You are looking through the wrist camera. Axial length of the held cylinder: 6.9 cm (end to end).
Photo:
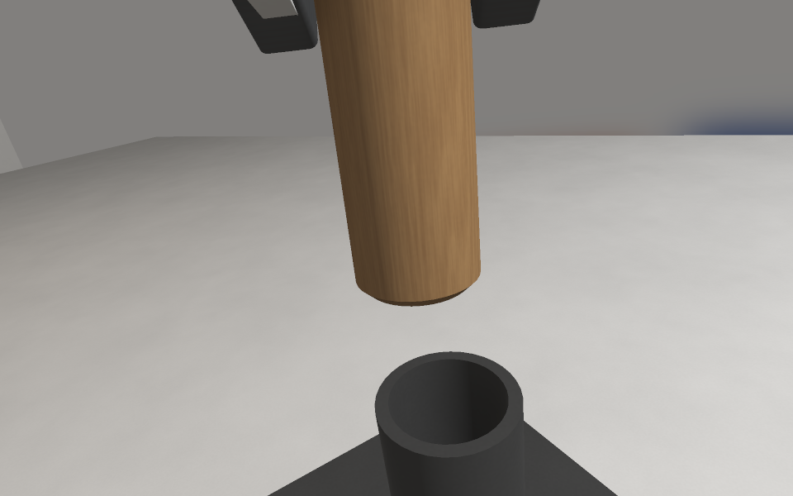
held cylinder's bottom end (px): [418, 281]
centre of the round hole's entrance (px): [447, 396]
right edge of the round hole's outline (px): [507, 391]
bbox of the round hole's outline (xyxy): [388, 359, 508, 444]
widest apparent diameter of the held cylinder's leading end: 103 px
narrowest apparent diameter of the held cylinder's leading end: 45 px
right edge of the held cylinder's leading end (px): [469, 276]
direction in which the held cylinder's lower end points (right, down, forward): [0.11, 0.93, 0.36]
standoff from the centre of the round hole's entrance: 26 mm
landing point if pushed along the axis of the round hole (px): [430, 385]

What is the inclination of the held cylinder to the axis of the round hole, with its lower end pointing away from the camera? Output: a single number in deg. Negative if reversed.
-2.6

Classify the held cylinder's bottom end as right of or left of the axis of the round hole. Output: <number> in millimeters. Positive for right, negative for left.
-3

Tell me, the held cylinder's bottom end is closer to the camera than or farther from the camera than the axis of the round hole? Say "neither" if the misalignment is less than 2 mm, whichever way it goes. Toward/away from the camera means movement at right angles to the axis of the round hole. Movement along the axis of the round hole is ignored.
farther

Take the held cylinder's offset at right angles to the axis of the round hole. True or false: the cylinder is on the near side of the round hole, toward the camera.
False

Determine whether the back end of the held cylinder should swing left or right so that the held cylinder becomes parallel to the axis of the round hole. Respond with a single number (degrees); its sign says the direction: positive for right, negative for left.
-1.3
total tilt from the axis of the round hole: 2.9°
